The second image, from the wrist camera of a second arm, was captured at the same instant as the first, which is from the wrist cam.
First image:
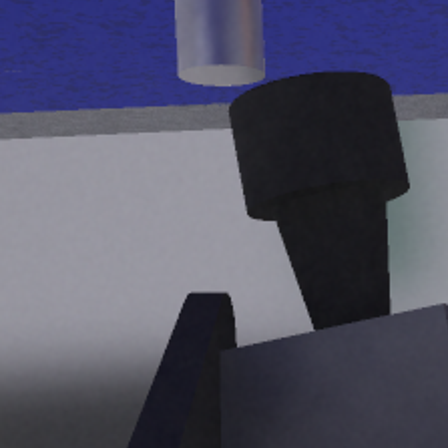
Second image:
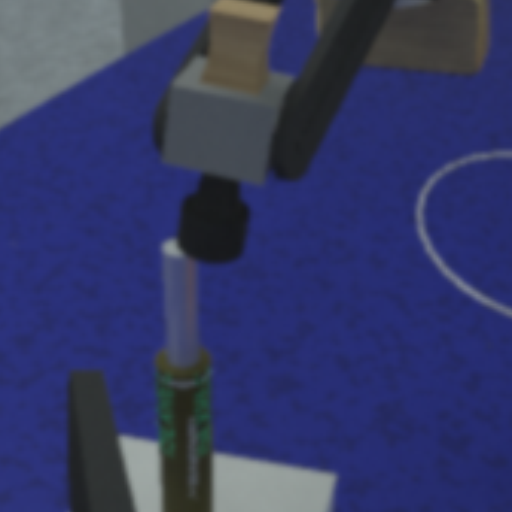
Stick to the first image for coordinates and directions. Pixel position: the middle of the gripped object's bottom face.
(310, 98)
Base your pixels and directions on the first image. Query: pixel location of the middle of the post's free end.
(222, 75)
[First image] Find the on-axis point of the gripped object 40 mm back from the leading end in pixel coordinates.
(371, 423)
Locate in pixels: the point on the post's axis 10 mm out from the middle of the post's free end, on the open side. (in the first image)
(226, 158)
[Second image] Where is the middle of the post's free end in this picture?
(179, 247)
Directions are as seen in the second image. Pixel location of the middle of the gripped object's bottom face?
(209, 246)
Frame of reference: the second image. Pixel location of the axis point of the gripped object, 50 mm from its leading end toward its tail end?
(234, 84)
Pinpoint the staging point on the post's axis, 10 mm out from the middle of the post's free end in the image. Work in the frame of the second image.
(178, 217)
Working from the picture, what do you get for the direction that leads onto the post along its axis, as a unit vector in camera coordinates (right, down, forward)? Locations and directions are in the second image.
[0.04, 0.80, 0.60]
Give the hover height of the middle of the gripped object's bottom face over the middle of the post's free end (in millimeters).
3.0 mm
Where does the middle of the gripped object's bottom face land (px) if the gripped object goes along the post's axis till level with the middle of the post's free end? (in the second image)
(210, 255)
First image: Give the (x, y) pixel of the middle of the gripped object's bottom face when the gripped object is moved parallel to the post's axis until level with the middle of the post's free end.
(308, 73)
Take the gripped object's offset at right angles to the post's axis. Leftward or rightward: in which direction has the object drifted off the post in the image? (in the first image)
Rightward
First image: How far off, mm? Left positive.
-10.2 mm
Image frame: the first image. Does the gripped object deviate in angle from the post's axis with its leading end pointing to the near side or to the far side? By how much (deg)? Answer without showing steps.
far side, 4°
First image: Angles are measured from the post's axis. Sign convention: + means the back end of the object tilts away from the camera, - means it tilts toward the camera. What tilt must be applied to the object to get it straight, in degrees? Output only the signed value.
+4
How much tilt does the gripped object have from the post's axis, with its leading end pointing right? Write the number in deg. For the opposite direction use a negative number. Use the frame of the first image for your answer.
-7
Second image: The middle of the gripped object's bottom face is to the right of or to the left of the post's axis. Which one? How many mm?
right, 8.7 mm
